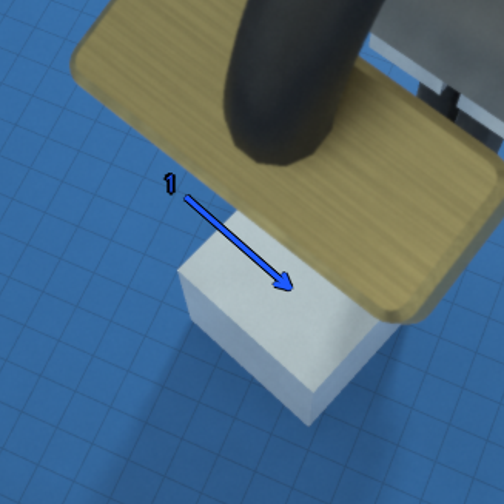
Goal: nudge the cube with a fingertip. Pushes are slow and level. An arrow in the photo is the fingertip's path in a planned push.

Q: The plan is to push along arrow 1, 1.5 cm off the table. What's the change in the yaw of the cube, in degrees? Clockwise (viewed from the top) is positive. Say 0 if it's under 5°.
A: 0
